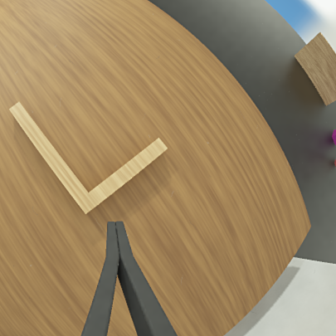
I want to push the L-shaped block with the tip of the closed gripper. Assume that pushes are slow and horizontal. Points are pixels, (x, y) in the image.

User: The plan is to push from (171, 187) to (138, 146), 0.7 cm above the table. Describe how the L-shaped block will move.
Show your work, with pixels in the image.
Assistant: In the image, it goes mostly up.
The center of mass is at (79, 159).
The push's line passes right of the center of mass.
Pushing up, right of the center of mass, turns it counterclockwise.
Answer: It slides, and turns counterclockwise by about 15° (seen from above).
